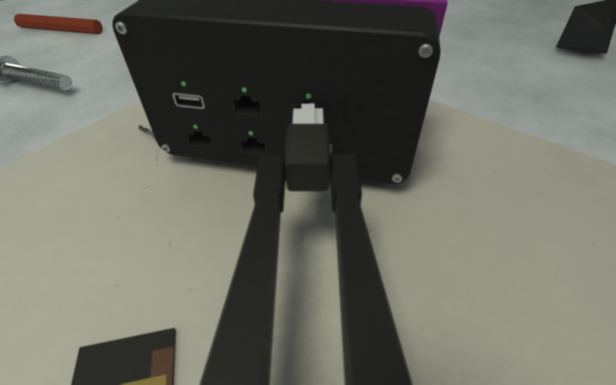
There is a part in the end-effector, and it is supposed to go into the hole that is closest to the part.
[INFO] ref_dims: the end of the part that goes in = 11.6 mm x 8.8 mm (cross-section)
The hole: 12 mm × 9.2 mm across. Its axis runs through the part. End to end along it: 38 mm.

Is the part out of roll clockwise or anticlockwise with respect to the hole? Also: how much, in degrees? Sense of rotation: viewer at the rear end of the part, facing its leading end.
0°
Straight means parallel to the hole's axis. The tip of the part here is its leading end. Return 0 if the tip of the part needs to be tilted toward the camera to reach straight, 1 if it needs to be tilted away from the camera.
0
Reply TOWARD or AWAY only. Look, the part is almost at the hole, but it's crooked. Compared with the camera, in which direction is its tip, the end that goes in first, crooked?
AWAY
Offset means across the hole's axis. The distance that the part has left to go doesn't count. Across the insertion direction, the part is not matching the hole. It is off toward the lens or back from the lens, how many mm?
Toward the lens, 3.0 mm.
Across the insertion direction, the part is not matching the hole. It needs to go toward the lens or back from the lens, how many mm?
Back from the lens, 3.0 mm.
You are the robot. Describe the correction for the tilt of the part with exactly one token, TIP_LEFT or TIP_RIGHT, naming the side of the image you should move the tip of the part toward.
TIP_RIGHT
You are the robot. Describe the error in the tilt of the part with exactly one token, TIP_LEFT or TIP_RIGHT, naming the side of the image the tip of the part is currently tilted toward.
TIP_LEFT
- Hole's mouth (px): [308, 113]
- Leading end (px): [308, 115]
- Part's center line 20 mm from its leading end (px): [307, 145]
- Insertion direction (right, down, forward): [0.21, -0.70, 0.69]
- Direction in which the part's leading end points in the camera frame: [0.01, -0.70, 0.71]
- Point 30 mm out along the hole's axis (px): [292, 159]
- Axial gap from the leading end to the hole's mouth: 5.4 mm
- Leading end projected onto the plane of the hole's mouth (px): [310, 108]
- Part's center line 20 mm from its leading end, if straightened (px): [297, 145]
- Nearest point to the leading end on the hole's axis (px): [306, 121]
